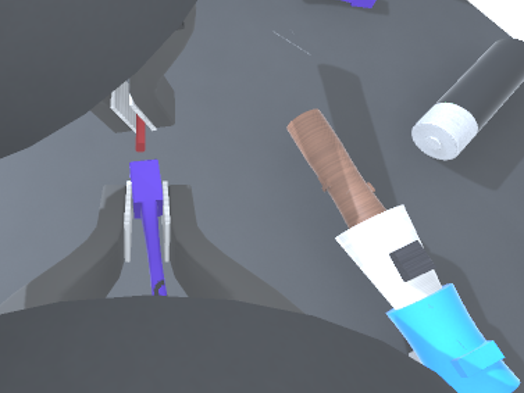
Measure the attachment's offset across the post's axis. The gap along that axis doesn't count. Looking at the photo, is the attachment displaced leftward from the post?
No
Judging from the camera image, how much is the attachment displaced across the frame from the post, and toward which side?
0.9 mm toward the right
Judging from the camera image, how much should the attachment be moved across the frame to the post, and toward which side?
0.9 mm toward the left
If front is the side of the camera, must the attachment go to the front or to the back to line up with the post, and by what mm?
To the front, 1.9 mm.
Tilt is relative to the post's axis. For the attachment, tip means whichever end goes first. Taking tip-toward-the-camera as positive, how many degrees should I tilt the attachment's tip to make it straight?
3 degrees
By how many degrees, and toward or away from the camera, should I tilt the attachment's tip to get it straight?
3 degrees, toward the camera.
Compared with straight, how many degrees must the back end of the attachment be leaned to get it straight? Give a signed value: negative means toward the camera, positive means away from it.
+3°
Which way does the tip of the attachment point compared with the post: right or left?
Left
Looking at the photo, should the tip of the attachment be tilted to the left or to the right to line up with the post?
To the right.
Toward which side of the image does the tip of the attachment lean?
Left
